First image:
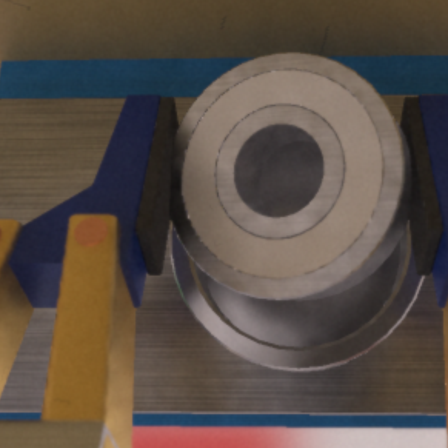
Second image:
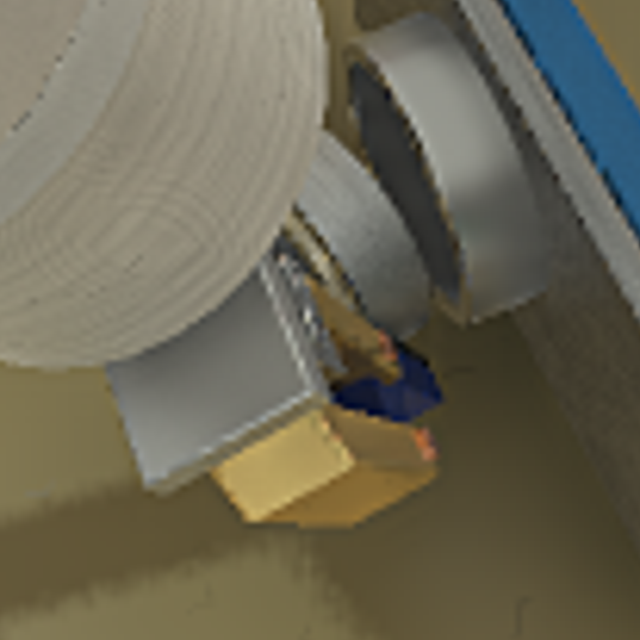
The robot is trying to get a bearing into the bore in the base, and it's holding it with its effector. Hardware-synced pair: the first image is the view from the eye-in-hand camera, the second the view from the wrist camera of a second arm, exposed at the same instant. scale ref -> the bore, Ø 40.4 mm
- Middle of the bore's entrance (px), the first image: (298, 232)
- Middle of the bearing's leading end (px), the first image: (300, 182)
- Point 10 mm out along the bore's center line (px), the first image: (297, 219)
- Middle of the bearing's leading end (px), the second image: (349, 222)
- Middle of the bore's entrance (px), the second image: (402, 184)
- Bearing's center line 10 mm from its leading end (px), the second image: (301, 256)
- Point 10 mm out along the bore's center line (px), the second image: (344, 208)
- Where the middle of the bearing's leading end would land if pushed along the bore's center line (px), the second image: (401, 200)
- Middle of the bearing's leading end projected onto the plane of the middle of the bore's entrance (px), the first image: (301, 196)

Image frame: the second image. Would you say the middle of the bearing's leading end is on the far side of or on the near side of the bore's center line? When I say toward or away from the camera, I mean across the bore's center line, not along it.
Far side

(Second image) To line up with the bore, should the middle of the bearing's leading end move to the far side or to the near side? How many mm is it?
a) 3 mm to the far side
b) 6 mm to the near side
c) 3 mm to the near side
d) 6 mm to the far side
b

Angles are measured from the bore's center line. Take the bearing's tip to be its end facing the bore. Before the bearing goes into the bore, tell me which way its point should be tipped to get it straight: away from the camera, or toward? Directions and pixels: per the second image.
Toward

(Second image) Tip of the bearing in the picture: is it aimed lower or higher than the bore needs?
higher

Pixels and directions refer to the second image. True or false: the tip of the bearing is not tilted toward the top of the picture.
False

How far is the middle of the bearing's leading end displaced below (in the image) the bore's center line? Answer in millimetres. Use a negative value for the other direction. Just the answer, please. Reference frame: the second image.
+2

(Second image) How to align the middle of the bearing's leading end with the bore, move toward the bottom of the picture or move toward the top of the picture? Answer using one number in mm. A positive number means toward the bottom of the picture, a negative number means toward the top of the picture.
-2

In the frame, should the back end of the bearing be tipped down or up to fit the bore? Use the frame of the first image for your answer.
up

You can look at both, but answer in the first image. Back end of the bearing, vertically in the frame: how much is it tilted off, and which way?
6°, down
